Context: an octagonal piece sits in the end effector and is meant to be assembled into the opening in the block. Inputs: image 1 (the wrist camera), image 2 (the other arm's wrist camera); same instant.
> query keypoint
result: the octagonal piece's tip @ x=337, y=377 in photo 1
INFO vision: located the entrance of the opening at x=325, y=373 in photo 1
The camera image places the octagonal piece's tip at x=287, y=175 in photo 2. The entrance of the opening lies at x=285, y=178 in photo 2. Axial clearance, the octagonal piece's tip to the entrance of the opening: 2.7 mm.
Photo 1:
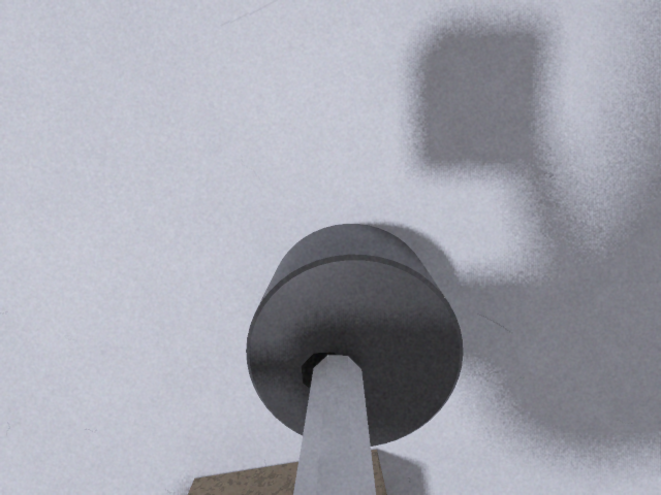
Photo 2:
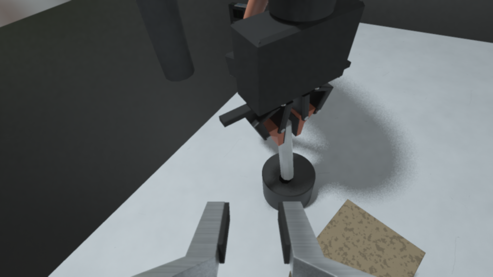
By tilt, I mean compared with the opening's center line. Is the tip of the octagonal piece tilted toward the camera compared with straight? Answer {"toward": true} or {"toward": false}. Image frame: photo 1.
{"toward": false}

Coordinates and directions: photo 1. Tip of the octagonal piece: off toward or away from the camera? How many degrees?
Away, 7°

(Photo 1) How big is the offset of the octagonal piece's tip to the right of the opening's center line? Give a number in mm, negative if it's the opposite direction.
3.7

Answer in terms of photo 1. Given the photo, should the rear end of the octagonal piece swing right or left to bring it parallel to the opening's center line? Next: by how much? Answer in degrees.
0°

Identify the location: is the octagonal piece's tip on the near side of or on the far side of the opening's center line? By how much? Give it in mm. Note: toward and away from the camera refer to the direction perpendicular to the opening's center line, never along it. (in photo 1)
0.6 mm to the near side

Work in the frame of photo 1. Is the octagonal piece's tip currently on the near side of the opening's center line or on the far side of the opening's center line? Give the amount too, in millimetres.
0.6 mm to the near side
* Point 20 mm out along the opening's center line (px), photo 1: x=322, y=416
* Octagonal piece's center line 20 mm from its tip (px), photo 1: x=336, y=412
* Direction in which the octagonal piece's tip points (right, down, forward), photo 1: [0.03, -0.15, 0.99]
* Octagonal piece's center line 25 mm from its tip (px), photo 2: x=286, y=162
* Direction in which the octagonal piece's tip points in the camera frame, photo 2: [0.16, 0.73, 0.67]
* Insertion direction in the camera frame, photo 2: [0.09, 0.65, 0.75]
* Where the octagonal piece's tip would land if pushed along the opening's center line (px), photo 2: x=287, y=176
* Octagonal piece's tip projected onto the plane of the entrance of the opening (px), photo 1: x=337, y=372

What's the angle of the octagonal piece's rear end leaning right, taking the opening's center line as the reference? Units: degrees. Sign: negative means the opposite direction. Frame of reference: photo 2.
-5
